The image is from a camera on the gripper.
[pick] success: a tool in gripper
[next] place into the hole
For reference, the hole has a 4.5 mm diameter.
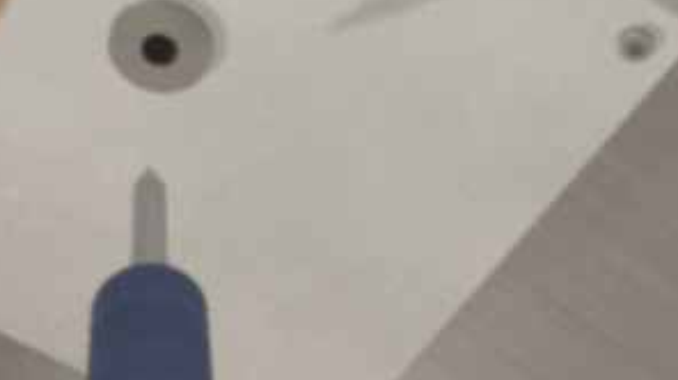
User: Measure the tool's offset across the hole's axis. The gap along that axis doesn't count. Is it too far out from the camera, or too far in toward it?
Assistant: Too far out from the camera, 6.5 mm.
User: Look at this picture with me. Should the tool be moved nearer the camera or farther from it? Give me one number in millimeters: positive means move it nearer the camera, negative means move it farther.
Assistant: +6.5 mm
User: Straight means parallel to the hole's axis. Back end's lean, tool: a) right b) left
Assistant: a
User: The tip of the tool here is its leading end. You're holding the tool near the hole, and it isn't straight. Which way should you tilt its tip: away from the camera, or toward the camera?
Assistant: toward
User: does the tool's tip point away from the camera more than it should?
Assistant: yes
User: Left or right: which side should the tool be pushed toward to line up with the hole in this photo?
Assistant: left
